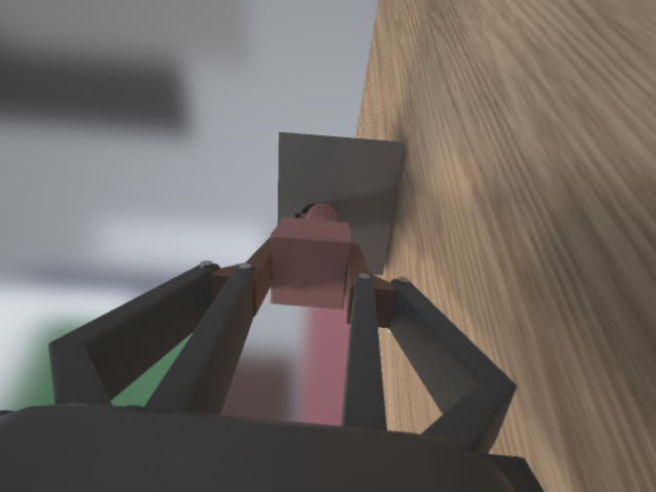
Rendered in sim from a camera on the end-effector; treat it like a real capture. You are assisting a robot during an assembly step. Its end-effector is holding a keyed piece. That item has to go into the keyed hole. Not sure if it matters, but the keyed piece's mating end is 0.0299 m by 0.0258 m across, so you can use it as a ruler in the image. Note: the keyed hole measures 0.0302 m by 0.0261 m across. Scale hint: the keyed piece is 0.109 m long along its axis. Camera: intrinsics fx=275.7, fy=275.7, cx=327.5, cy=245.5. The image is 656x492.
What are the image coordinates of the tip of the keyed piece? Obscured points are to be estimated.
(322,218)
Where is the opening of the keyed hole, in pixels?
(316,219)
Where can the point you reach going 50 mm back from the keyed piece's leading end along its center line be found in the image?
(317,236)
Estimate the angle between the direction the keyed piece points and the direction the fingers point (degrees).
0°
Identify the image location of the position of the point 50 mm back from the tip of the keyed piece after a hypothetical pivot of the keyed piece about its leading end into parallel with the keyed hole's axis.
(321,237)
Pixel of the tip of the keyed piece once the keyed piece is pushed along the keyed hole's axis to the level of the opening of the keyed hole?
(322,217)
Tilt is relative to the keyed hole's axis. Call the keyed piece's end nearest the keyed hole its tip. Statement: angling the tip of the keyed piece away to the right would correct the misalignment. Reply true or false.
false
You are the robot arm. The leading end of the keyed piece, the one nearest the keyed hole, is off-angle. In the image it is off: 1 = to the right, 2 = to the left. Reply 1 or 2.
1
